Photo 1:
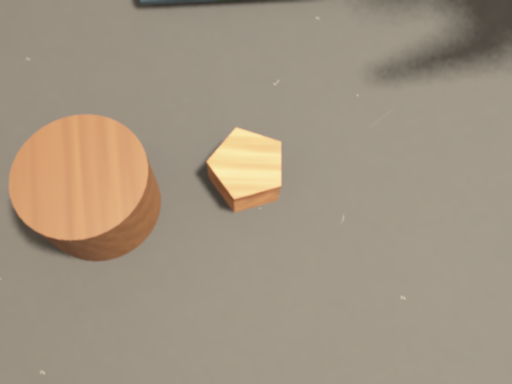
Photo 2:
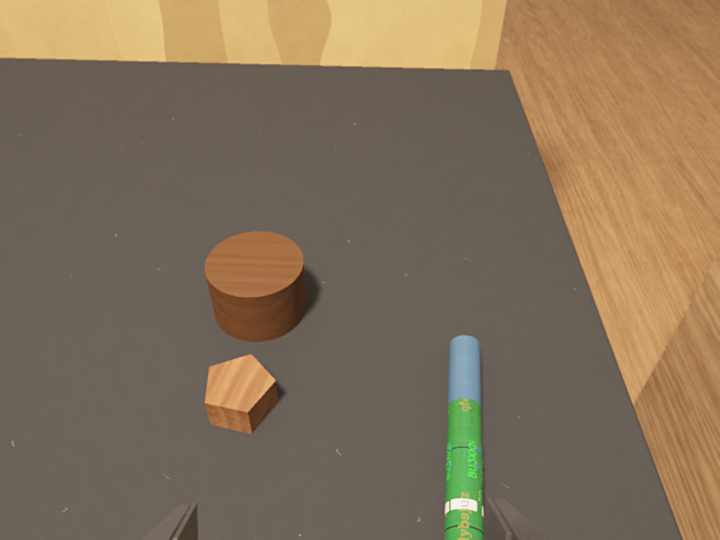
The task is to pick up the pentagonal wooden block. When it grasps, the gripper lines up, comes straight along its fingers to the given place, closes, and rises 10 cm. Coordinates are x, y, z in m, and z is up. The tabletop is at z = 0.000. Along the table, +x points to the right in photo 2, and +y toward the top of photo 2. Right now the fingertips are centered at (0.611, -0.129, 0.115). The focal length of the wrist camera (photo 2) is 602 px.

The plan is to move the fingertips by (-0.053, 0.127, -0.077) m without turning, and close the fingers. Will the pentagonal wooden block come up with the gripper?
No
